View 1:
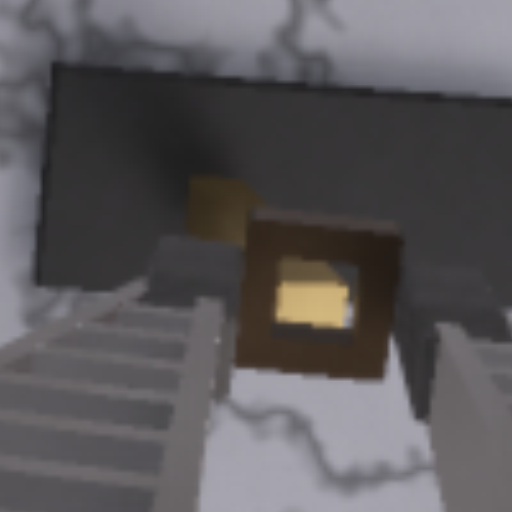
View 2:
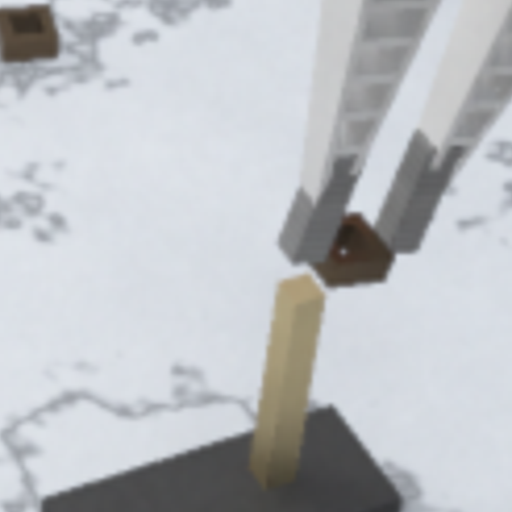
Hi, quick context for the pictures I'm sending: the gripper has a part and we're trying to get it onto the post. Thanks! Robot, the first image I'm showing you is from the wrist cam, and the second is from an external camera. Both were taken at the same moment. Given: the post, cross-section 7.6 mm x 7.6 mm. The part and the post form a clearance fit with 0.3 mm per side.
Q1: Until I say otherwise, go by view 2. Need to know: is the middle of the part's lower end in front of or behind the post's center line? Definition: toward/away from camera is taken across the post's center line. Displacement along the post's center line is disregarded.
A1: In front

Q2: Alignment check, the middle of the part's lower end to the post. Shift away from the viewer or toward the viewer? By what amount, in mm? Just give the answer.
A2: 3.6 mm away

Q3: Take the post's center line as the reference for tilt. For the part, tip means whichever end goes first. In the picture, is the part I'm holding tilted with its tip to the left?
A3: Yes

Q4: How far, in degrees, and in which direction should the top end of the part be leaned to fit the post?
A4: 11° to the left

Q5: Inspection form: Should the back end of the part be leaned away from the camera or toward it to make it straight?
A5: The back end should be leaned 7° toward the camera.

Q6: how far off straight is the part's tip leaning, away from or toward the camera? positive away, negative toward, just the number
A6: -7°
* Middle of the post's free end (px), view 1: [310, 317]
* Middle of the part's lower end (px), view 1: [315, 285]
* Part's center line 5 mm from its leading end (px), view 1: [316, 297]
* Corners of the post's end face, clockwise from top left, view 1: [280, 282], [348, 285], [339, 351], [273, 348]
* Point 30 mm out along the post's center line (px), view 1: [388, 407]
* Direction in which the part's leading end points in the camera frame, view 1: [0.01, -0.01, 1.00]
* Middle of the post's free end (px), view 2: [301, 288]
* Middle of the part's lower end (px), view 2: [338, 263]
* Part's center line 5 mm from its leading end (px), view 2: [346, 244]
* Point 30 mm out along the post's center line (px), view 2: [319, 182]
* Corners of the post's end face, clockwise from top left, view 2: [277, 281], [308, 272], [326, 295], [295, 304]
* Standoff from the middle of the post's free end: 12.0 mm
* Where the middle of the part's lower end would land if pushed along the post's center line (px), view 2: [331, 305]
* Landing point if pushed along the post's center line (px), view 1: [288, 256]

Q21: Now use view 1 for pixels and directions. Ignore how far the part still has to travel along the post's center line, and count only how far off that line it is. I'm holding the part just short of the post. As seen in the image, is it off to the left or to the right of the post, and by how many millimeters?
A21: To the left, 2.5 mm

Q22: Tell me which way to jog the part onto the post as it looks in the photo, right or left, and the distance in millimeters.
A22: Right, 2.5 millimeters

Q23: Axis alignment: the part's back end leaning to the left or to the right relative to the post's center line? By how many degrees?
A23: 13 deg left

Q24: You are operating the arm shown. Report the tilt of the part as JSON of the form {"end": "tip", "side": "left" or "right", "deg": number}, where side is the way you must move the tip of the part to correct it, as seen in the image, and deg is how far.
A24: {"end": "tip", "side": "left", "deg": 13}
